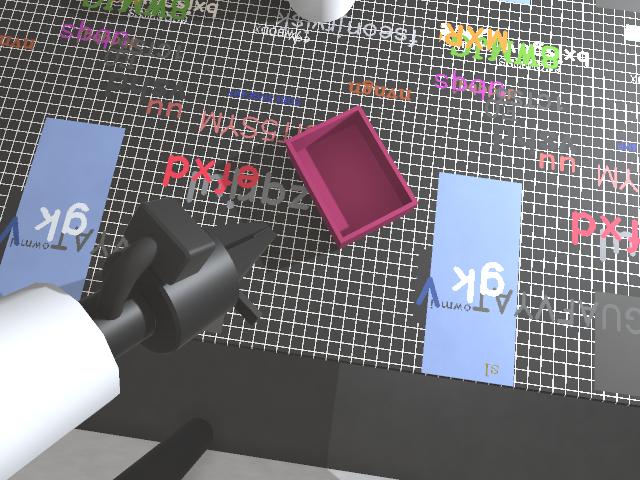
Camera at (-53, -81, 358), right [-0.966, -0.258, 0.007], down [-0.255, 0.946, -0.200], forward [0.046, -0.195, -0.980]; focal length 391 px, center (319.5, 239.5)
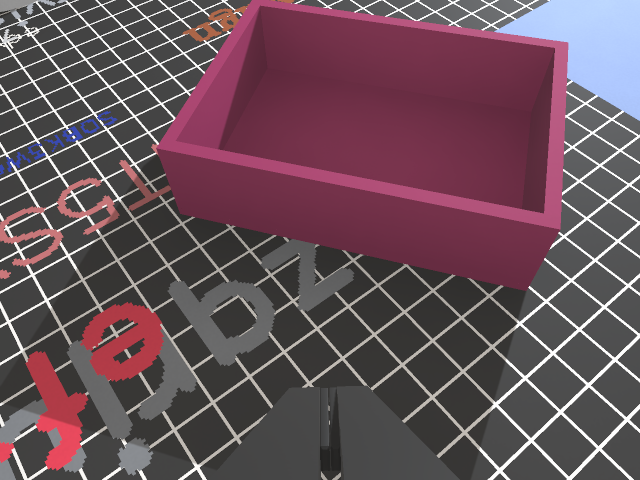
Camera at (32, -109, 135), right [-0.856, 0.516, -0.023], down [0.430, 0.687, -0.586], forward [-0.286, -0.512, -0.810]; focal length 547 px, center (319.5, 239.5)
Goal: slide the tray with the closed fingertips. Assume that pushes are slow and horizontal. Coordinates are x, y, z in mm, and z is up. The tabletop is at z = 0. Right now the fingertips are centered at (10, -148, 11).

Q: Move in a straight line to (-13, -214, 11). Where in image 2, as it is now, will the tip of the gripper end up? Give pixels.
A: (278, 178)

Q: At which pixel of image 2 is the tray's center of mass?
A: (373, 138)

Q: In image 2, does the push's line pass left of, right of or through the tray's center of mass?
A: Left of it

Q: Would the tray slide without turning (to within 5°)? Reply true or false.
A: false

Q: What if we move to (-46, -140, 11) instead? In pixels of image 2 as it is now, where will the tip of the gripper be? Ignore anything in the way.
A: (534, 311)

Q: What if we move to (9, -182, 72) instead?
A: (226, 106)

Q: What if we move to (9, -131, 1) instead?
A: (370, 471)
